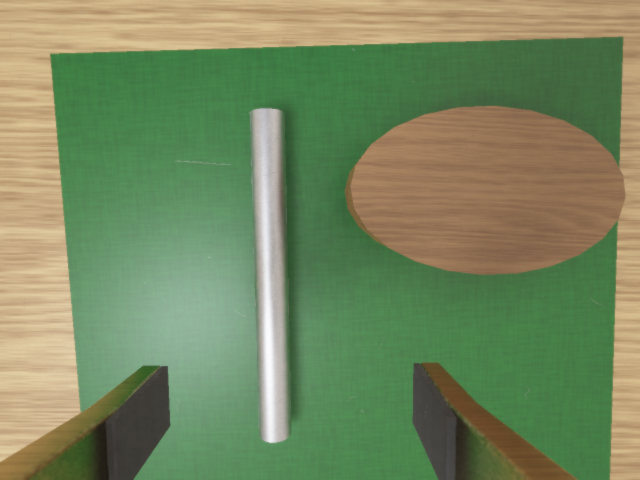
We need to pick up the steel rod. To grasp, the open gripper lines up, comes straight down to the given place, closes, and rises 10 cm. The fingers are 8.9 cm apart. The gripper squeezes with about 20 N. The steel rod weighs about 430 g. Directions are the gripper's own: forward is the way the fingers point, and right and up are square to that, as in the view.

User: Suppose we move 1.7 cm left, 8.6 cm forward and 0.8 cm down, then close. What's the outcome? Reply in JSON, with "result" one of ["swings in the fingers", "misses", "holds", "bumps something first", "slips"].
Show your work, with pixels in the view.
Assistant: Open fingertips: (199, 337) and (347, 336)
Their height above the table: 0.5 cm
Way in: clear.
The fingers overlap it by 1.5 cm from their tips.
Width at the pads: 1.9 cm
Once gripped, the pads press on it head-on.
Weight: about 430 g
Center of mass: (271, 278), 3.7 cm horizontally from the middle of where it's gripped
The pads can hold that.
Answer: {"result": "holds"}
